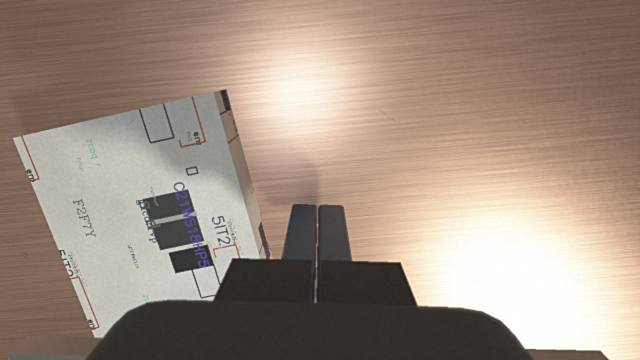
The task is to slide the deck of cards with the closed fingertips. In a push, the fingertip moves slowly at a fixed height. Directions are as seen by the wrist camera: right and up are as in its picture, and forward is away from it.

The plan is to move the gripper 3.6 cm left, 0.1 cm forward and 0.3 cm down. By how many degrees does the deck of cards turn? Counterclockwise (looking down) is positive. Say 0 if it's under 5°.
0

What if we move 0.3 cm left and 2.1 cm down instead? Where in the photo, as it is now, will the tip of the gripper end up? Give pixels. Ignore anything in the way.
(309, 283)

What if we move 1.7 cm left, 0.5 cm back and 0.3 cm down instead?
(266, 234)
